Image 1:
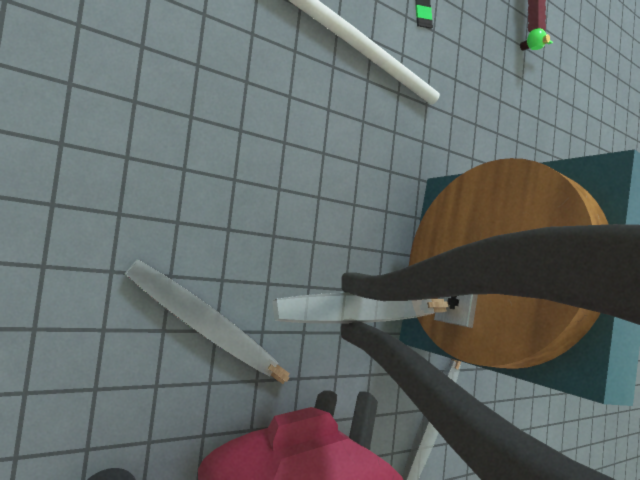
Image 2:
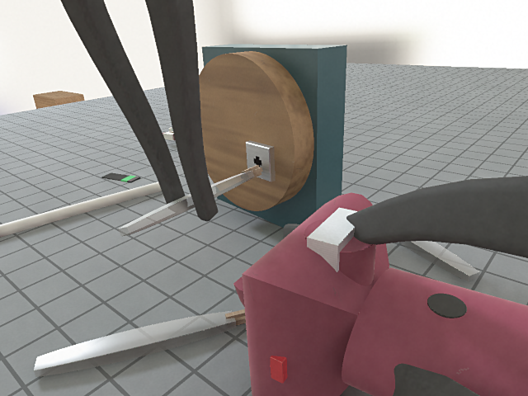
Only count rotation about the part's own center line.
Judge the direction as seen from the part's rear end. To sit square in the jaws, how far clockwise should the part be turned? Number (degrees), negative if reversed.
21
